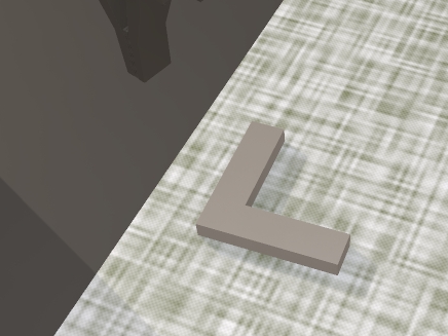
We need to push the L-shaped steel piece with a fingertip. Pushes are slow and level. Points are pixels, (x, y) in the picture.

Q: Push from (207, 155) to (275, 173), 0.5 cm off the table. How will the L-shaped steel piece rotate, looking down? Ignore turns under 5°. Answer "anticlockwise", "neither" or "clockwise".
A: clockwise
